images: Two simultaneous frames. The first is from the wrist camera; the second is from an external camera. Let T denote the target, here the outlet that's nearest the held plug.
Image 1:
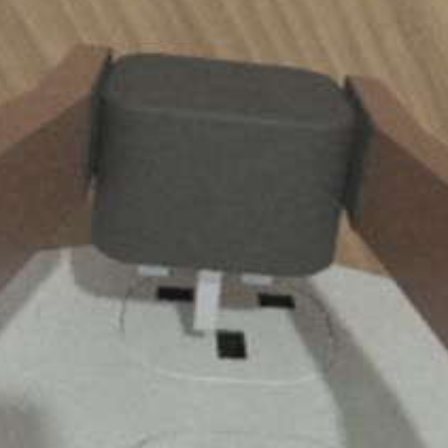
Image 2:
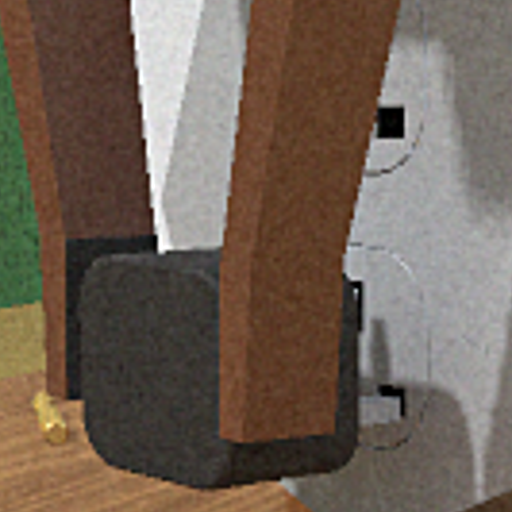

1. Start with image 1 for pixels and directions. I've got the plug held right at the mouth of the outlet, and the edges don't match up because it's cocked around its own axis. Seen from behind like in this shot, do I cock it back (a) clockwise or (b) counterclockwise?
b
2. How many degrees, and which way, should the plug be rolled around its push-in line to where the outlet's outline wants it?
2° counterclockwise.
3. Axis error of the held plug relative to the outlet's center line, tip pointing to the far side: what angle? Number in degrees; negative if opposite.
-1
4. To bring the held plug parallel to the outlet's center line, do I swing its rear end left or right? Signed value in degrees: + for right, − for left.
1
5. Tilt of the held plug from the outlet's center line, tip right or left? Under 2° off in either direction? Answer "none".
none
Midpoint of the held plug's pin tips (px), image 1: (204, 300)
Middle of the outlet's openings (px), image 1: (228, 322)
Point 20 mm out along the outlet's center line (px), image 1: (241, 235)
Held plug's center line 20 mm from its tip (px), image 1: (214, 210)
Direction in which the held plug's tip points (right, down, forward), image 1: [-0.12, 0.95, 0.27]
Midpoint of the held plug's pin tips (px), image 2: (353, 349)
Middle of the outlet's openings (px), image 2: (354, 346)
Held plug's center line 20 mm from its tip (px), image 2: (268, 359)
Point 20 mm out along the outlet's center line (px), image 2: (270, 353)
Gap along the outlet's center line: 0.005 m
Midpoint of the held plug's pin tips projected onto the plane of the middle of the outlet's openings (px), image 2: (373, 348)
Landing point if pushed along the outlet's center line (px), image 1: (201, 321)
